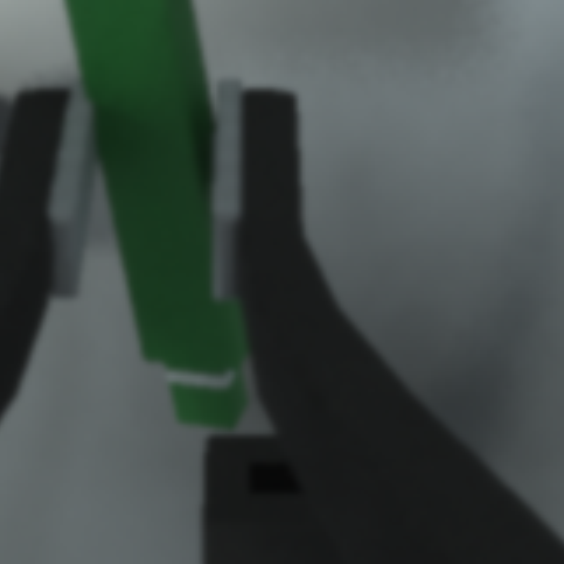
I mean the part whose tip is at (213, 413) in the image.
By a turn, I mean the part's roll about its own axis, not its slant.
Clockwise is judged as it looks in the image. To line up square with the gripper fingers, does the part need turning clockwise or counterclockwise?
Counterclockwise
